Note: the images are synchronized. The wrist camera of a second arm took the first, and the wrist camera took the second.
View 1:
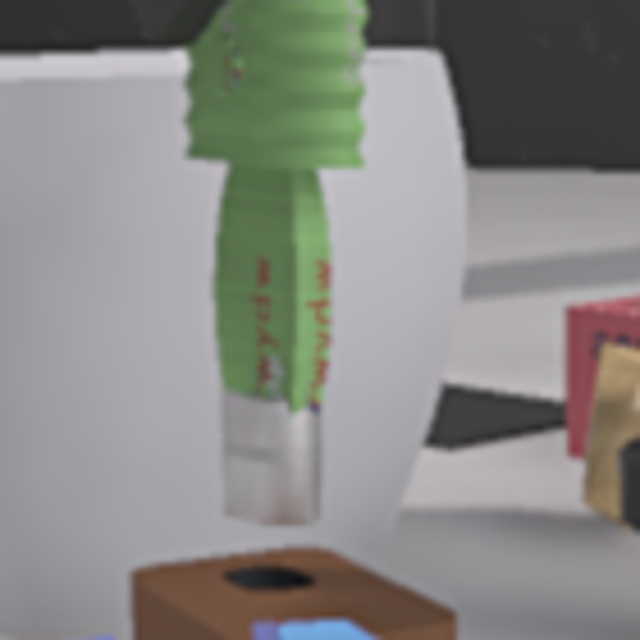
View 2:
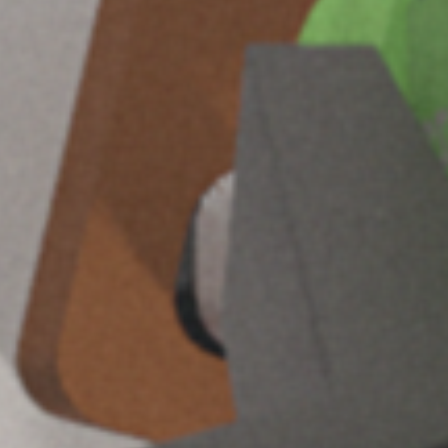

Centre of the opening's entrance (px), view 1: [268, 578]
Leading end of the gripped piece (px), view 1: [271, 516]
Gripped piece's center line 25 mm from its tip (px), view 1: [272, 292]
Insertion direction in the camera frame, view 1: [0.03, 0.98, 0.21]
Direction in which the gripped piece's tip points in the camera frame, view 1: [-0.02, 0.98, 0.19]
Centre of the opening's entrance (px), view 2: [240, 268]
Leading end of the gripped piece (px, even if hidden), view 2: [254, 262]
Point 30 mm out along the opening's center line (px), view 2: [361, 245]
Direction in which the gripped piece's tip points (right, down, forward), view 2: [-0.01, 0.16, 0.99]
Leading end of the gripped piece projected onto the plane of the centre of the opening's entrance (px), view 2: [231, 267]
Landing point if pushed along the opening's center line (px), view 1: [273, 577]
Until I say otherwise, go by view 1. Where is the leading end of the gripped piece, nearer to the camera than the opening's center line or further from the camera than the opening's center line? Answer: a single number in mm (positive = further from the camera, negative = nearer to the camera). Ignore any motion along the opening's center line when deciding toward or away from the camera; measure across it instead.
0.4
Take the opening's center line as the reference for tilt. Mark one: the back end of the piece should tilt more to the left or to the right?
left
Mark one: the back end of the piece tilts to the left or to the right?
right
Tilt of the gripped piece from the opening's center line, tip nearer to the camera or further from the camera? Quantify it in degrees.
1 degree nearer
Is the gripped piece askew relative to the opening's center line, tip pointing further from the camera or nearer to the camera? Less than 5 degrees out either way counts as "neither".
neither
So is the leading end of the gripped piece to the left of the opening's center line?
No
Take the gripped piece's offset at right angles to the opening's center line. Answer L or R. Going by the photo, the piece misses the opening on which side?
R
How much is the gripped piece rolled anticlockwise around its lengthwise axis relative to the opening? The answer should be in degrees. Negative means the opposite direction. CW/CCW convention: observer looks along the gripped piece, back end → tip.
14
